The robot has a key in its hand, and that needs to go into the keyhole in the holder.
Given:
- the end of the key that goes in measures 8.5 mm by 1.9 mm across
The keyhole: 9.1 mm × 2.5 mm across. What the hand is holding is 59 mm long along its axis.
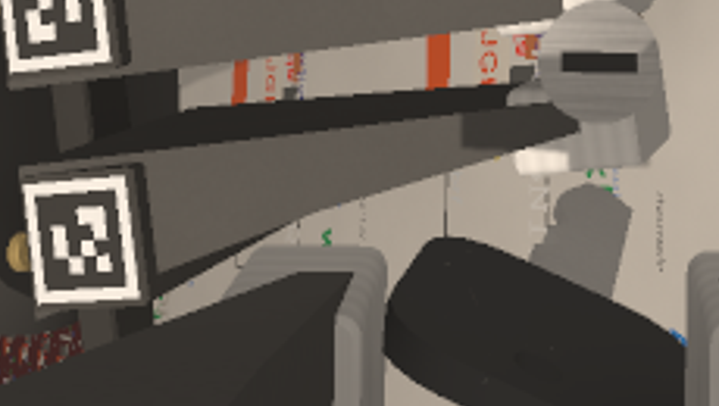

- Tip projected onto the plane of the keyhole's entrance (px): (596, 177)
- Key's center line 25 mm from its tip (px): (572, 264)
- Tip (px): (596, 194)
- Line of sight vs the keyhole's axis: 10°
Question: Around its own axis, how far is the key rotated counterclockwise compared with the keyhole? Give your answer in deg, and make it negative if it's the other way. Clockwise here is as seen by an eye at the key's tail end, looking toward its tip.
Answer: -22
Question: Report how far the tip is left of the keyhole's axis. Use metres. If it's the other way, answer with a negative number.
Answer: 0.000
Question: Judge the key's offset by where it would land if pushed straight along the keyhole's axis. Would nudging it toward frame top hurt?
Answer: No
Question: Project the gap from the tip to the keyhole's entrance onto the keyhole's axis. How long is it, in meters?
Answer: Can't tell exactly when looking along the axis: probably 0.000 to 0.015 m. A side view would help.
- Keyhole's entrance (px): (599, 62)
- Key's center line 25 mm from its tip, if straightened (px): (596, 263)
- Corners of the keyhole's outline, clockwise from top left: (561, 51), (637, 52), (637, 73), (560, 72)
